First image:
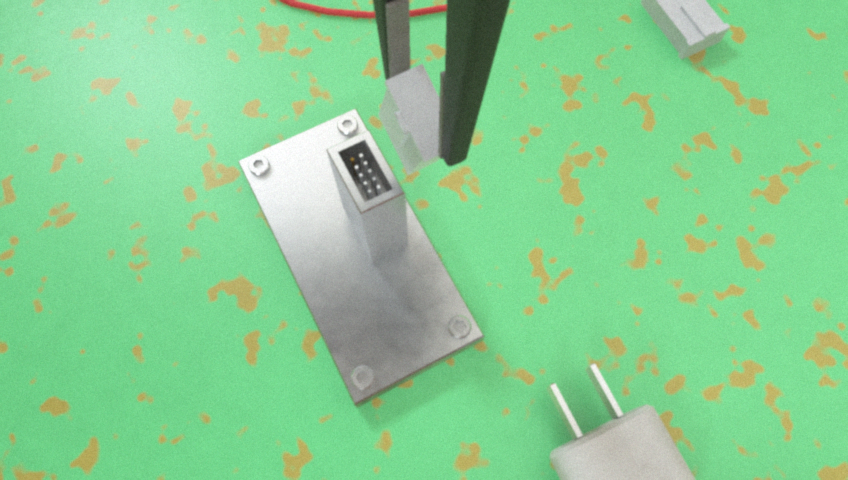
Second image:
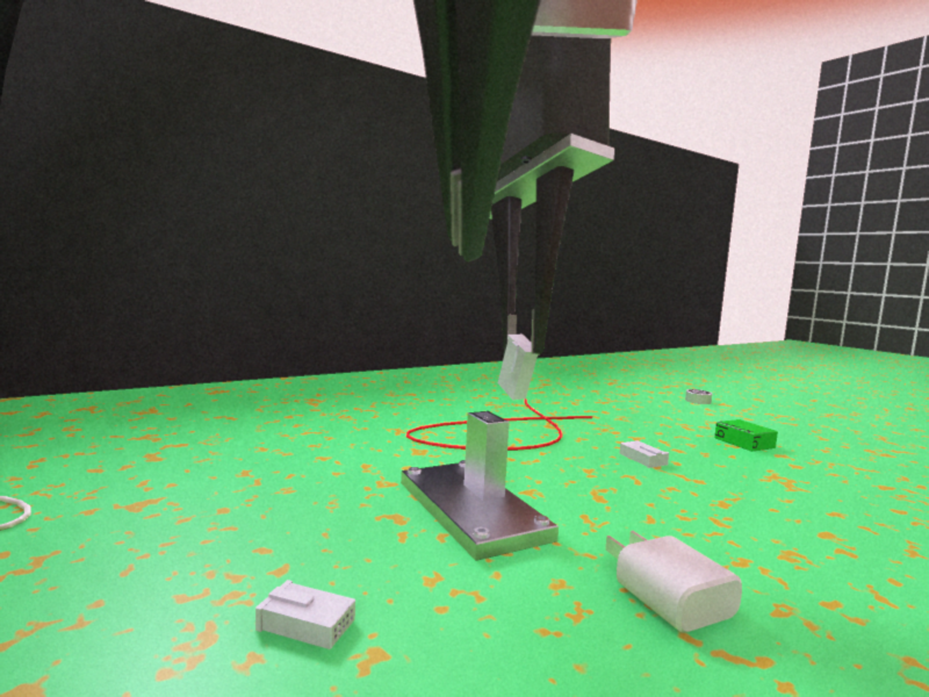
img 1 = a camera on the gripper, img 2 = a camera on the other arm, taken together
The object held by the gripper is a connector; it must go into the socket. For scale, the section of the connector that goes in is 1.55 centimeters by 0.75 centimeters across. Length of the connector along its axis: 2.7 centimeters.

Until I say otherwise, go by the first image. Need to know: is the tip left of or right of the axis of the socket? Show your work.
Tip at [407, 138], socket at [364, 170]
Gap along the axis ≈ 13.1 mm
Pushed straight in, it lands at [408, 164]
Its miss has a component of 44.2 px right
Scale that way ≈ 3.99 px/mm
Offset = 44.2 / 3.99 = 11.1 mm
=> Right

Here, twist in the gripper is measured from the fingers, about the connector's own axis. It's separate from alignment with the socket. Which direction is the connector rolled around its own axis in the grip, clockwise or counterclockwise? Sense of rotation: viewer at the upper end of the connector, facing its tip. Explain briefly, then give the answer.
Across its tip, its midline runs from [392, 108] to [422, 168]
Square in the fingers, that would run from [391, 108] to [423, 168]
So it's rolled about 2° clockwise
=> Clockwise

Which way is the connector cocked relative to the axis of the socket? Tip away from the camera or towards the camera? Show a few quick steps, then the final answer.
Tip at [407, 138]
20 mm back along its center line: [418, 120]
If it were straight, that would be at [405, 90]
The difference has a component of 28.4 px towards the camera
At about 4.29 px/mm, that's 28.4 / 4.29 = 6.6 mm
Its upper end leans asin(6.6 / 20) = 19° that way, so its tip points away from the camera
=> Away
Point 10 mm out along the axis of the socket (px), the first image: [361, 151]
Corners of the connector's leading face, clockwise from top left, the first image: [378, 115], [407, 101], [436, 161], [407, 175]
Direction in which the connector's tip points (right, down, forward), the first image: [-0.14, 0.03, 0.99]
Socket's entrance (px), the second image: [488, 416]
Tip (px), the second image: [511, 391]
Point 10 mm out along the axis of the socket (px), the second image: [489, 397]
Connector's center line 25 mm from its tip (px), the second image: [522, 347]
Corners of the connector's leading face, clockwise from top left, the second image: [497, 383], [510, 382], [525, 399], [512, 400]
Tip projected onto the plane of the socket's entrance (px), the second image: [509, 416]

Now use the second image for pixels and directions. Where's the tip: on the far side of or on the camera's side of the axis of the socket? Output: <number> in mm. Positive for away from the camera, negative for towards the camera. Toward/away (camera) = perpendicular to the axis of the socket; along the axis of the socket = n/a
2.5
